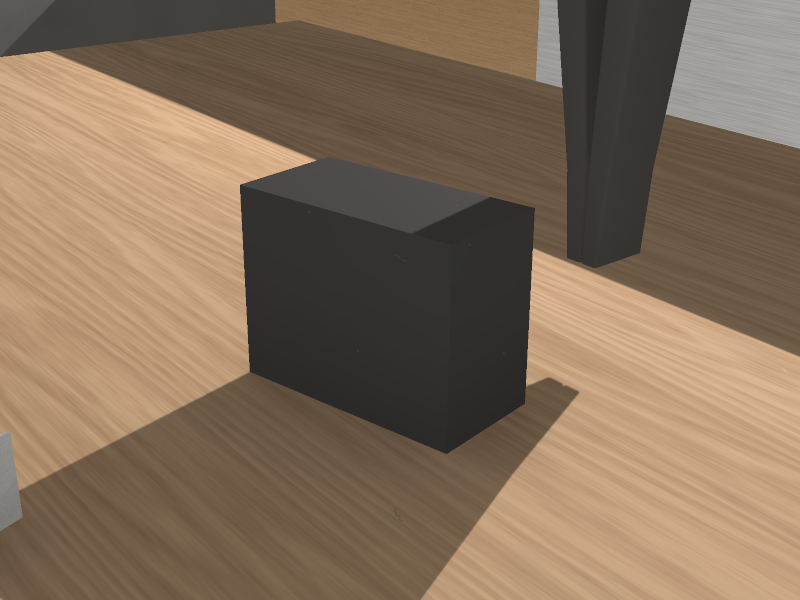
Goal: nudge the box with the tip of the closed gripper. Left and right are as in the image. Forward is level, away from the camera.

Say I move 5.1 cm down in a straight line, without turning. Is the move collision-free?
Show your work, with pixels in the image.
Path of the gripper's tip: [603, 254] to [591, 420]
Height above the table: 2.5 cm to -2.6 cm
After 2.5 cm, a finger hits the table at [617, 331].
Answer: No
